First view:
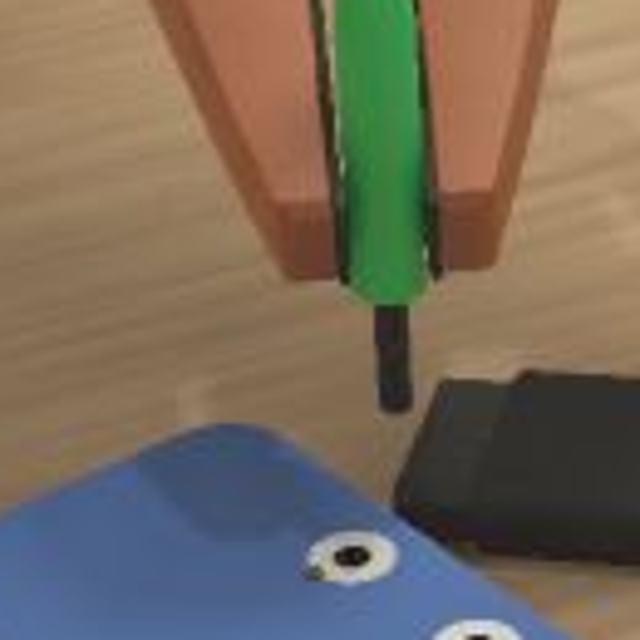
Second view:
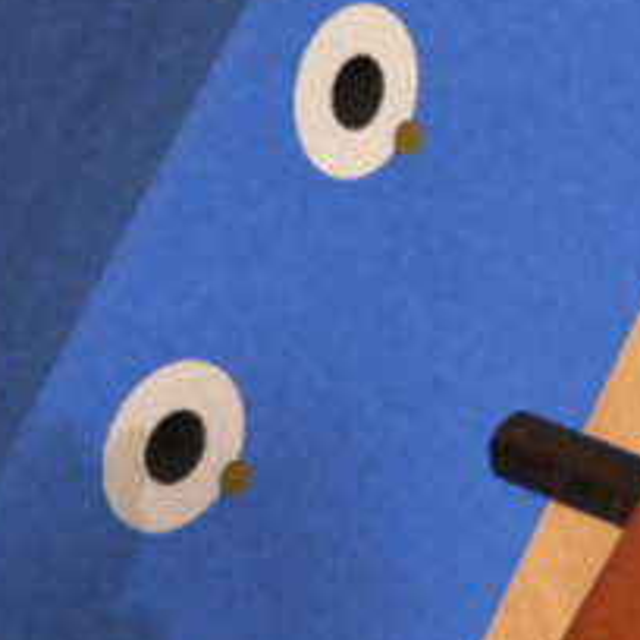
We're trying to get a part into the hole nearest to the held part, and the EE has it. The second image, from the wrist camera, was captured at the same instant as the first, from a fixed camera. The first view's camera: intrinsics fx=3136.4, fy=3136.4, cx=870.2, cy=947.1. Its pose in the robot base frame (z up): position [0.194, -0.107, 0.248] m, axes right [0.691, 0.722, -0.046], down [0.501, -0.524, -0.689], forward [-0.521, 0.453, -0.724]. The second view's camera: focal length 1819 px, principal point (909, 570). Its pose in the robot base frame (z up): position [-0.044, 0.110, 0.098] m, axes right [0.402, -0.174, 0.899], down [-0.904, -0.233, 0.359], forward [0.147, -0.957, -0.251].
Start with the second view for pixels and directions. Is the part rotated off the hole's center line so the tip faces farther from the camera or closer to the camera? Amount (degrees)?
Farther, 2 degrees

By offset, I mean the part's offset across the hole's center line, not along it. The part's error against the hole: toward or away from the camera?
Toward

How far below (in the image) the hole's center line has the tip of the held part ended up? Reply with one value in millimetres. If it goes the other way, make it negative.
-6

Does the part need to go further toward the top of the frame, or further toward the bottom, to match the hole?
Further toward the bottom

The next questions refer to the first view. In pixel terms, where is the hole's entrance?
(352, 557)

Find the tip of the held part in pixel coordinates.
(396, 409)

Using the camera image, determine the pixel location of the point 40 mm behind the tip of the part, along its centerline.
(374, 37)

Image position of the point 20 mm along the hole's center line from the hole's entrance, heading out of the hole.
(335, 396)

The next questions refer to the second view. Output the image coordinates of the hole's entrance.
(175, 447)

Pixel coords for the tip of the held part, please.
(505, 442)

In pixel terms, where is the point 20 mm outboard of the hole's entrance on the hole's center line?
(478, 575)

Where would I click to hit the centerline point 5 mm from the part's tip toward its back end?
(589, 475)

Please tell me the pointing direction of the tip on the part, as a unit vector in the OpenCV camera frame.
[-0.86, -0.33, 0.38]

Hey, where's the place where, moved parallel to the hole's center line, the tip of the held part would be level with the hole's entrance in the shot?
(190, 319)

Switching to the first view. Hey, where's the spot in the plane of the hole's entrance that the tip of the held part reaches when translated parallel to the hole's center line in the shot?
(411, 570)
